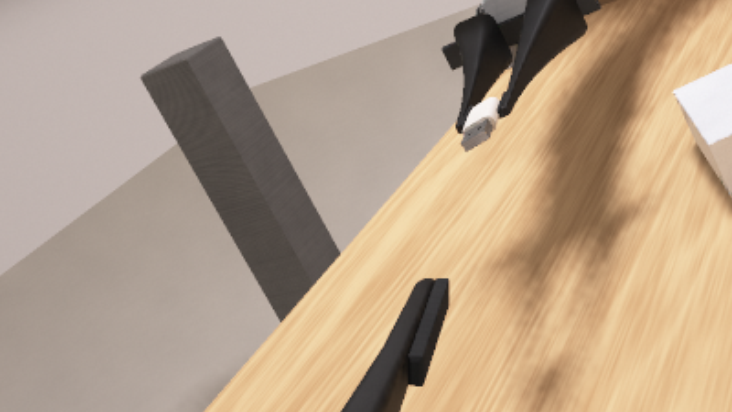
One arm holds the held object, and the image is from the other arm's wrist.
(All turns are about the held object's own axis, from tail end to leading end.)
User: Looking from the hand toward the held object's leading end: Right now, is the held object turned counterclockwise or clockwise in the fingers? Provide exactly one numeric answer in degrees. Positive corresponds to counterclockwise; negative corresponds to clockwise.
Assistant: -9
